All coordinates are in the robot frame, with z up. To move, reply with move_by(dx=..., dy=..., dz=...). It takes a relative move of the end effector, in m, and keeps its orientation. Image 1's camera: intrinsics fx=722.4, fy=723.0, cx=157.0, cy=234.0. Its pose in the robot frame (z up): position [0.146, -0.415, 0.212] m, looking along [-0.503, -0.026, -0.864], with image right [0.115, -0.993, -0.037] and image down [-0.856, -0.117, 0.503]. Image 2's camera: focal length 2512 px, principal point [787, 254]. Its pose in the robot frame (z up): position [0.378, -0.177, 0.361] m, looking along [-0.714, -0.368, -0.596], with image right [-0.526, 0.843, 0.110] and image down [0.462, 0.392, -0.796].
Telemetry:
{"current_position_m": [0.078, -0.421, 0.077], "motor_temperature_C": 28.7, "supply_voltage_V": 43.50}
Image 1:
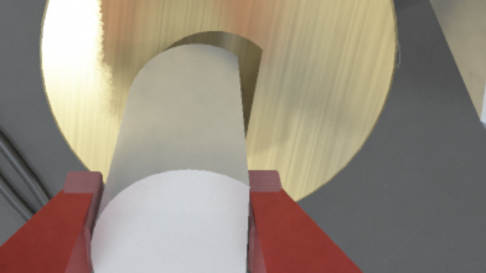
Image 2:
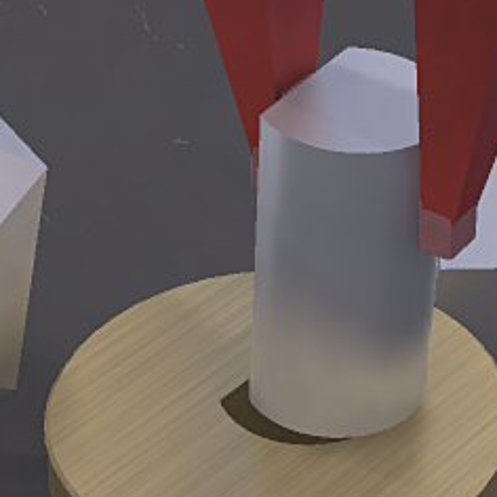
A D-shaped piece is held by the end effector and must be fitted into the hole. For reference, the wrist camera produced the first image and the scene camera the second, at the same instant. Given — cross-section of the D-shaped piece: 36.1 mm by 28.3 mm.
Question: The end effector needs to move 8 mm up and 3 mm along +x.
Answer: move_by(dx=0.003, dy=0.000, dz=0.008)
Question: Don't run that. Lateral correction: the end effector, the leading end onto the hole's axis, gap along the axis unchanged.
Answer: move_by(dx=0.003, dy=-0.004, dz=0.000)
